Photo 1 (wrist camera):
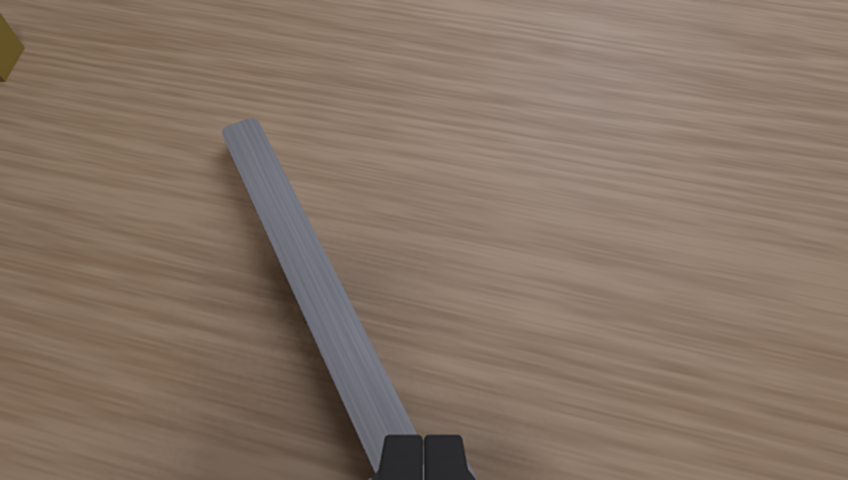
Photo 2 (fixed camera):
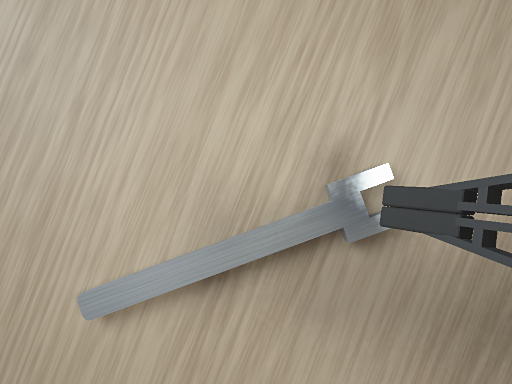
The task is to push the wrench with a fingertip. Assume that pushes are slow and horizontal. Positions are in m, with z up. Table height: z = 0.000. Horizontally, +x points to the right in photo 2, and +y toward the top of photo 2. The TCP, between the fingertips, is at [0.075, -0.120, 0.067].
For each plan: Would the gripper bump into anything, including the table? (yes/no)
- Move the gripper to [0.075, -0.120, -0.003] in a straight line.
yes
